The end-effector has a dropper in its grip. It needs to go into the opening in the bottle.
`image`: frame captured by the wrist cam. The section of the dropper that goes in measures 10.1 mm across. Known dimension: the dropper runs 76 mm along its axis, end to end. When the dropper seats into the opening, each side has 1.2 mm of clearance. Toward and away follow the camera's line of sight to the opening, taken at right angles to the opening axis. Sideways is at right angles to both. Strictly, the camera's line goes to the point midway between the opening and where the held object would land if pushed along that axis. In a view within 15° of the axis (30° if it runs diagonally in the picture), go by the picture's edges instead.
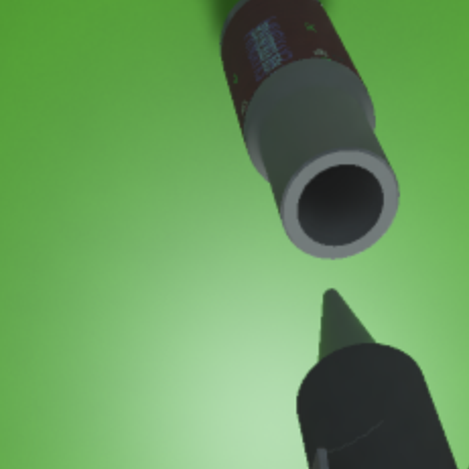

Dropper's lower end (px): [330, 295]
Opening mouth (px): [340, 206]
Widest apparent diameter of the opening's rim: 91 px
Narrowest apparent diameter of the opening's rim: 77 px
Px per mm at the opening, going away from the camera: 6.3
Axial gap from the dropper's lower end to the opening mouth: 25.1 mm
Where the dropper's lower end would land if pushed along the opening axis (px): [302, 211]
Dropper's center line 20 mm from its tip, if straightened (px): [359, 379]

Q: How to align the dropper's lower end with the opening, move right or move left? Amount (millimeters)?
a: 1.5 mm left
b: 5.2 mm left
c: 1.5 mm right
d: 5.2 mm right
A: d

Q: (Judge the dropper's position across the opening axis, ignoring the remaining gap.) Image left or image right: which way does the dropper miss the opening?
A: Image left
